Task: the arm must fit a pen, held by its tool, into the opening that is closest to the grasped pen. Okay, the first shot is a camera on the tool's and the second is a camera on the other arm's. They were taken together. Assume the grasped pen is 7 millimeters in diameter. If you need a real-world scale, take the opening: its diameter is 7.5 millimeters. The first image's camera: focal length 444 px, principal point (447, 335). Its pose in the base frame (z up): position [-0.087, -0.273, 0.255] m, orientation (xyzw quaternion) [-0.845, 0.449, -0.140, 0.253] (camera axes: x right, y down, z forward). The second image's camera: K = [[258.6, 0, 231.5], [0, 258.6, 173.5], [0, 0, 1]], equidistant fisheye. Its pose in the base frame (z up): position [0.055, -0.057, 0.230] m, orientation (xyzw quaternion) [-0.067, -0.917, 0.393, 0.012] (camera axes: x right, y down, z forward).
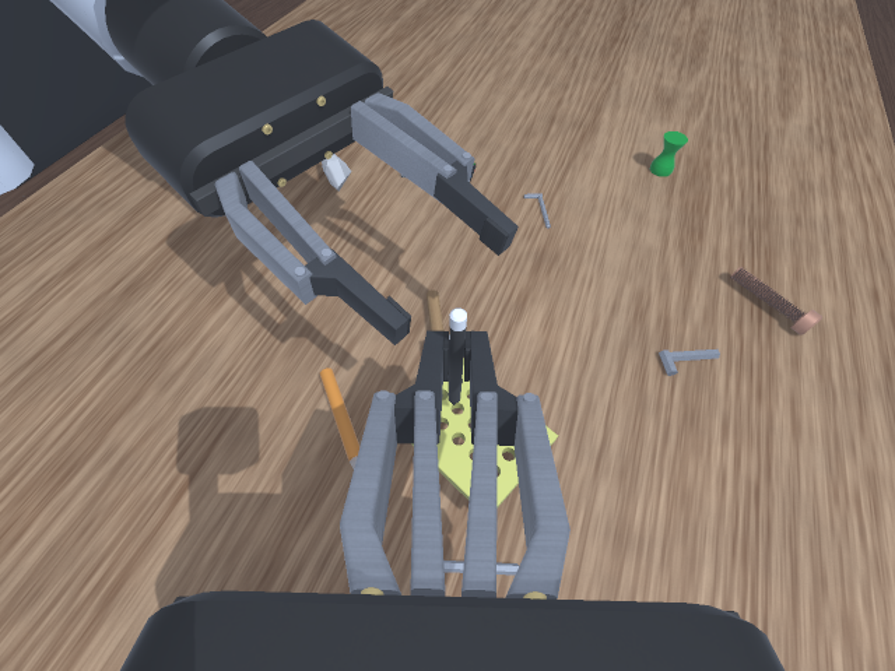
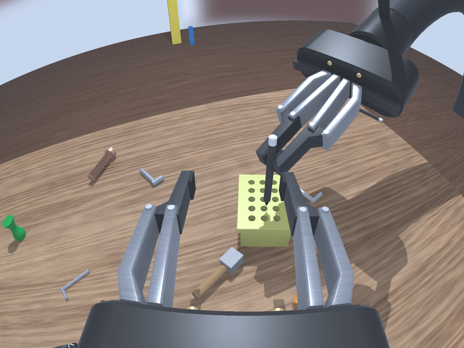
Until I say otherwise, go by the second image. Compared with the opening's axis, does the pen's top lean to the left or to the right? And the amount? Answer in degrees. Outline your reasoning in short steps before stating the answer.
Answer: Bottom at (266, 205)
50 mm back along its center line: (270, 170)
If it were straight, that would be at (270, 170)
The difference has a component of 0.0 px to the left
At about 1.12 px/mm, that's 0.0 / 1.12 = 0.0 mm
Its top leans asin(0.0 / 50) = 0° that way
Answer: 0 degrees
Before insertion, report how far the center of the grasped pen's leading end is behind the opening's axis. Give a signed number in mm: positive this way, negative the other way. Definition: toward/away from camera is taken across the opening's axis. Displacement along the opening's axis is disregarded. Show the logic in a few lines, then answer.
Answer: The second image: bottom at (266, 205), opening at (263, 208)
The first image: bottom at (453, 405), opening at (457, 408)
Let g be the gap along the axis, d the offset away from the second image's camera, and s the offset to the right in the second image
s ≈ 2.2 mm
In the second image it looks 3.0 mm out along the axis: 0.63 g + 0.78 d = 3.0
In the first image it looks 1.8 mm out along the axis: 0.41 g - 0.66 d - 0.63 s = 1.8
Solving: g = 6.1 mm, d = -1.1 mm
Answer: -1.1
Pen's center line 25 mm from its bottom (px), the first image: (454, 384)
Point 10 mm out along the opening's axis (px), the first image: (458, 401)
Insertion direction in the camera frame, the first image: [-0.01, 0.55, 0.83]
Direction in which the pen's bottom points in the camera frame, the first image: [-0.01, 0.55, 0.83]
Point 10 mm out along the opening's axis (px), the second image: (264, 202)
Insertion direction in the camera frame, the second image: [0.03, 0.72, 0.69]
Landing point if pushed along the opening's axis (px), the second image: (265, 209)
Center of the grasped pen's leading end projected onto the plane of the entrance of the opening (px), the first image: (453, 409)
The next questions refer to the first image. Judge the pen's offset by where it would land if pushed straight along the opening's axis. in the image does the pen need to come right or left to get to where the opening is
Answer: right
